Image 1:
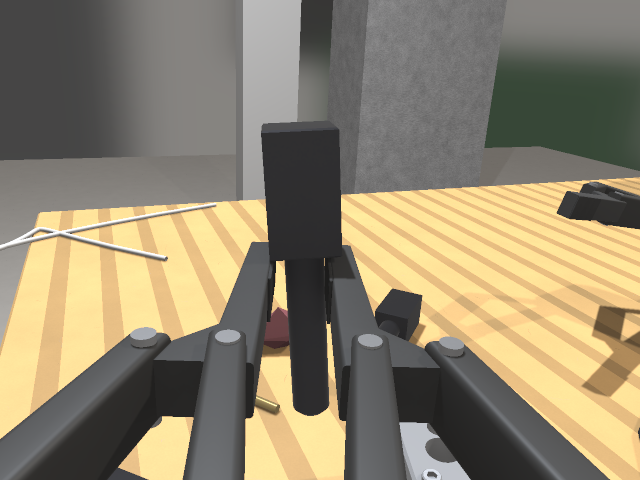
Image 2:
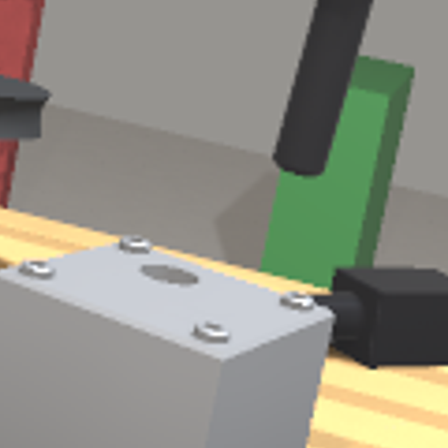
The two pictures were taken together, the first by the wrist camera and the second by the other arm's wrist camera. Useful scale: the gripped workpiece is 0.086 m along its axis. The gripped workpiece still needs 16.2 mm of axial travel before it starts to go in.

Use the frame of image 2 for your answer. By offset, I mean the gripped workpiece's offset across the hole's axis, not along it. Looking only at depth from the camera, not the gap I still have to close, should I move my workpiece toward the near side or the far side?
Toward the near side.
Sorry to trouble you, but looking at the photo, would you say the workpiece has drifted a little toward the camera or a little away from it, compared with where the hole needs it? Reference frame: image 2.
away
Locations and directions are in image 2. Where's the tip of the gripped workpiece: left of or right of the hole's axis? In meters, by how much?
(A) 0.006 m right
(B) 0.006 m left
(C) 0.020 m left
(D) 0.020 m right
D
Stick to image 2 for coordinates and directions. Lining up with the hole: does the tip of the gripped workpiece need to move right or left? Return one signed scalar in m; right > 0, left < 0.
-0.020
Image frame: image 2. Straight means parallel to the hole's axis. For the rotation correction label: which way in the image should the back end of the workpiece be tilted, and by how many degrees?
Left, 4°
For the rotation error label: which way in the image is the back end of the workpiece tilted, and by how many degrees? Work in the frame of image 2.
Right, 4°
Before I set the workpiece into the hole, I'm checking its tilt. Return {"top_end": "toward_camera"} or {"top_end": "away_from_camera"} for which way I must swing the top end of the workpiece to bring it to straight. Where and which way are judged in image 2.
{"top_end": "toward_camera"}
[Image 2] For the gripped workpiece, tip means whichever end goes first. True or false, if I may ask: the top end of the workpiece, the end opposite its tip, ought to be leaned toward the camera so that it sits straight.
True
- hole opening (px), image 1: (442, 449)
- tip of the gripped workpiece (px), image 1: (311, 407)
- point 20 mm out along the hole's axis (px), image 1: (451, 398)
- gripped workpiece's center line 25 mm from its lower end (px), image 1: (307, 335)
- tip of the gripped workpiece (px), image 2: (296, 172)
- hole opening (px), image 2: (169, 274)
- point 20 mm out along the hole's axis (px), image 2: (190, 170)
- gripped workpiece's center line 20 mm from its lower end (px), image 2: (322, 79)
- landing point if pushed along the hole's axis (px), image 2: (280, 247)
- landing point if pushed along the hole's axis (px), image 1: (309, 450)
